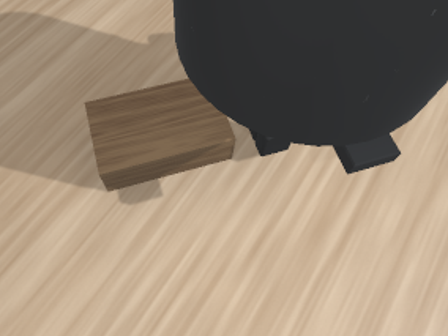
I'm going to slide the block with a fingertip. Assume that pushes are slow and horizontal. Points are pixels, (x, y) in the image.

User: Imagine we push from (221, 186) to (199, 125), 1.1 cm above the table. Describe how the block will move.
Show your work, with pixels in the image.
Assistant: In the image, it goes mostly up.
The center of mass is at (160, 131).
The push's line passes right of the center of mass.
Pushing up, right of the center of mass, turns it counterclockwise.
Answer: It slides, and turns counterclockwise by about 30° (seen from above).
